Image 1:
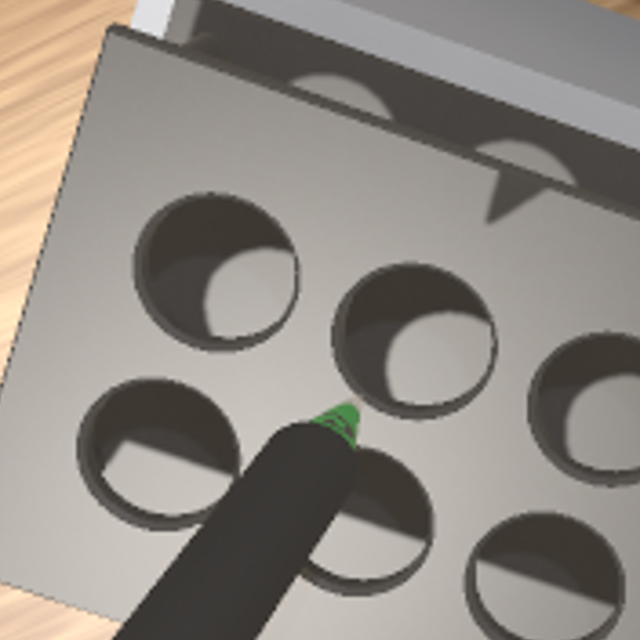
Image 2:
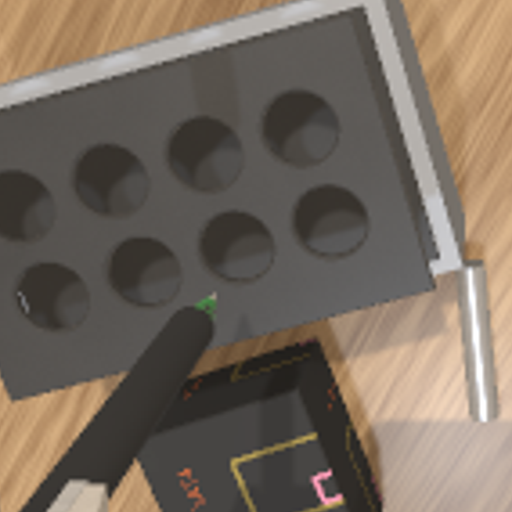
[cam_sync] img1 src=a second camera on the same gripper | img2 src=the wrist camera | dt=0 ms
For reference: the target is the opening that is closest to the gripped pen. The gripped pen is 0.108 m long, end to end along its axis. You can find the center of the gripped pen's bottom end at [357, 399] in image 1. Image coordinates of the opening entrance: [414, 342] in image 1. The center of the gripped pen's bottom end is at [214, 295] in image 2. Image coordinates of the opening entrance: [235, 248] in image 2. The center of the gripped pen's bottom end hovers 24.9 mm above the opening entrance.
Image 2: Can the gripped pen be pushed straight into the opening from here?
Yes. It's lined up and straight, so slide it straight in.
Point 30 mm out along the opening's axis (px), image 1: [343, 443]
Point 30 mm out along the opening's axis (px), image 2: [200, 294]
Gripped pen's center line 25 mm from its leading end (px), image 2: [180, 344]
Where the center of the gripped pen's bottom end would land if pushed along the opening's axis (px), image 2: [242, 257]
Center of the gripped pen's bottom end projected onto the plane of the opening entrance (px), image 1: [414, 319]
